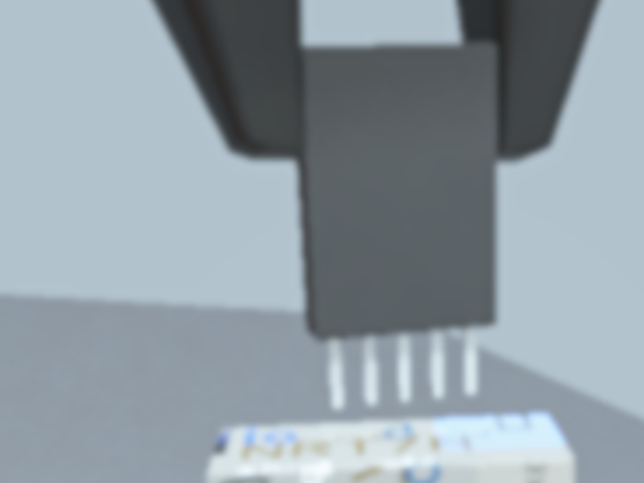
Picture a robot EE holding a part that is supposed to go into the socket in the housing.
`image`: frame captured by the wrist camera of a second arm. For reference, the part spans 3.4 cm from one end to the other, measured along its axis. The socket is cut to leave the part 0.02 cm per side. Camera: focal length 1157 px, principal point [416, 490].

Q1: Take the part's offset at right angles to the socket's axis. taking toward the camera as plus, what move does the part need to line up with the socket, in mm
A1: +7.1 mm
